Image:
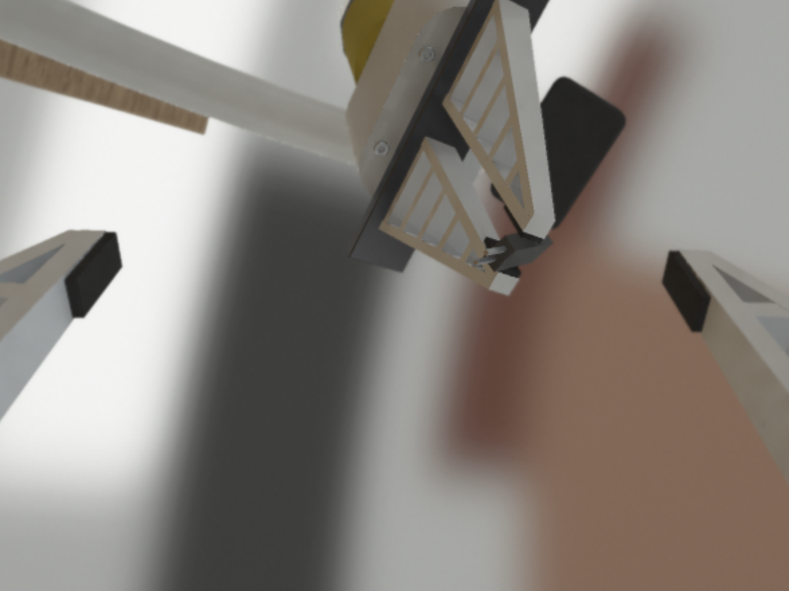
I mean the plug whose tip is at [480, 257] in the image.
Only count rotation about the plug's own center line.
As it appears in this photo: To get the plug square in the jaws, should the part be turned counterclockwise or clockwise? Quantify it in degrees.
15° counterclockwise
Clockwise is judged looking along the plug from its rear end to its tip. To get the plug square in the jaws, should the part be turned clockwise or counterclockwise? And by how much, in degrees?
15° clockwise
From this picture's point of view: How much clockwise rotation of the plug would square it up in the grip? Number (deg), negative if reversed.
-15
